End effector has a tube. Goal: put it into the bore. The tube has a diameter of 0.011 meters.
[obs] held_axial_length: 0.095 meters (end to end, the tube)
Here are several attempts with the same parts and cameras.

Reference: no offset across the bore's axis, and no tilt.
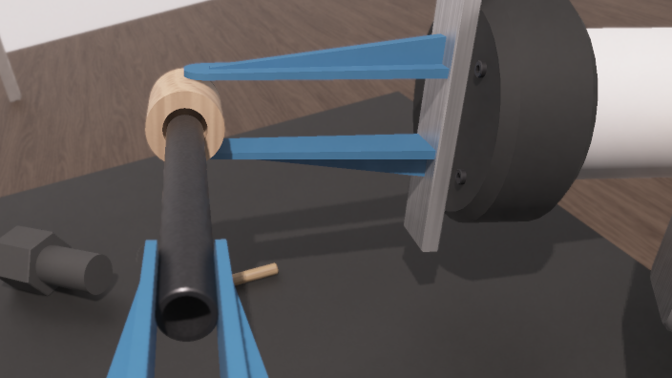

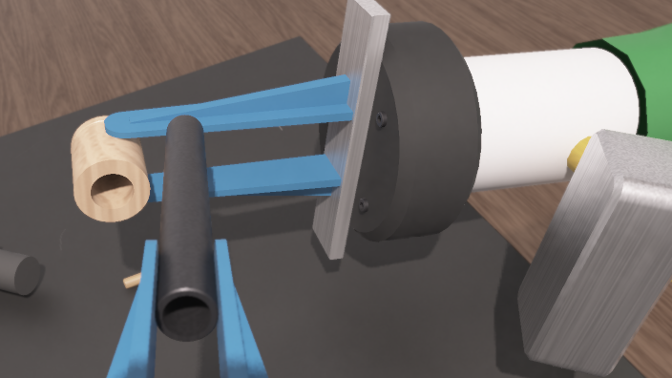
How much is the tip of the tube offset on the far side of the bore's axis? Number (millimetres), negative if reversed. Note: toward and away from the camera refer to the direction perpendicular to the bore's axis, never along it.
-17
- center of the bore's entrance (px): [112, 191]
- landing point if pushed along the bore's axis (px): [183, 127]

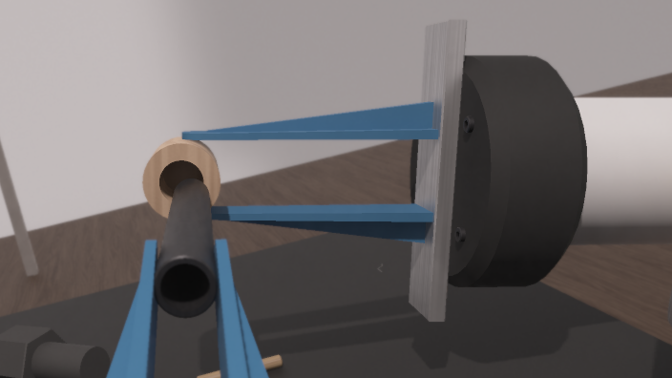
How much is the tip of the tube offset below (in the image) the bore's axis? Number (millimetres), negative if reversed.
4
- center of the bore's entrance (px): [181, 182]
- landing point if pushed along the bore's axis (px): [191, 196]

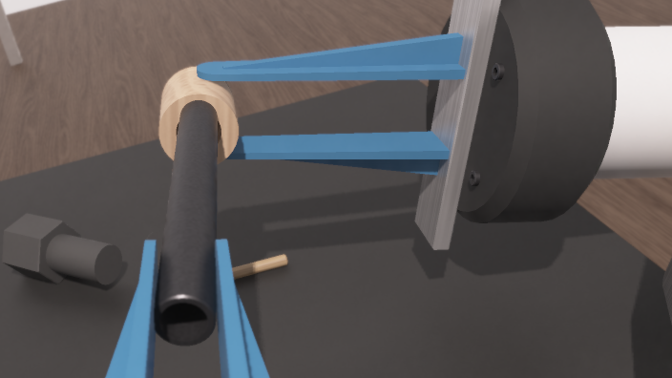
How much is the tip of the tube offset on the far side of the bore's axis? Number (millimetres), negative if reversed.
-5
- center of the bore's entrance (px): [198, 132]
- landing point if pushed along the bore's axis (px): [198, 116]

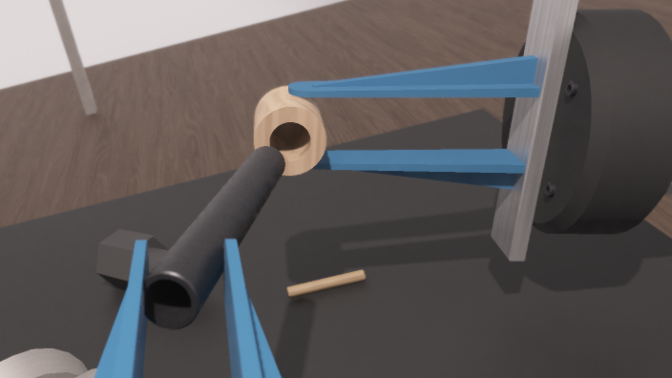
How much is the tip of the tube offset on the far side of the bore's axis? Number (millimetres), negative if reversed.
-2
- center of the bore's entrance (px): [290, 141]
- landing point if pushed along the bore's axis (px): [265, 138]
